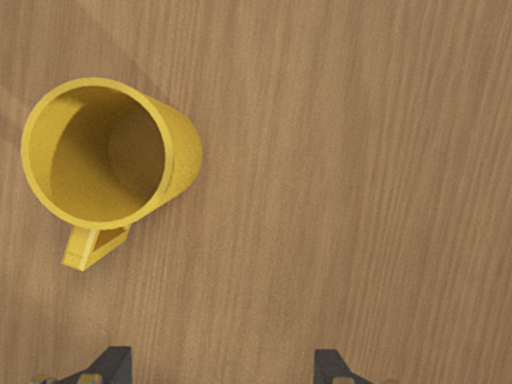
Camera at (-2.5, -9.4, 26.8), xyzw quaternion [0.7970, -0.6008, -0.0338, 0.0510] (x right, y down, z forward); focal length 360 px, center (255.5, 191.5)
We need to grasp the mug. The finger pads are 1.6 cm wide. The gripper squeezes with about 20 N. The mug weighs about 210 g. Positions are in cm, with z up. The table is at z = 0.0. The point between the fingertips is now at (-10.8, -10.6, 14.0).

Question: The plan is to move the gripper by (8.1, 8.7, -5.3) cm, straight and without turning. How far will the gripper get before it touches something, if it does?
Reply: About 10.5 cm

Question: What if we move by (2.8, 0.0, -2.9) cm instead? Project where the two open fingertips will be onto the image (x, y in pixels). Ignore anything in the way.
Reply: (168, 271) and (321, 273)

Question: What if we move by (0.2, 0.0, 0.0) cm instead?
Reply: (133, 361) and (314, 363)

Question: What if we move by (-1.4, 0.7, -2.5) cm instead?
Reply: (127, 356) and (280, 359)

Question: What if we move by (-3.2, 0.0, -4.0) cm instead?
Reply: (143, 374) and (281, 376)

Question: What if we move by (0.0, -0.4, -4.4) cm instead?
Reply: (170, 314) and (307, 316)

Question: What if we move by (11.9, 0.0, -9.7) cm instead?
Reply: (231, 94) and (344, 97)
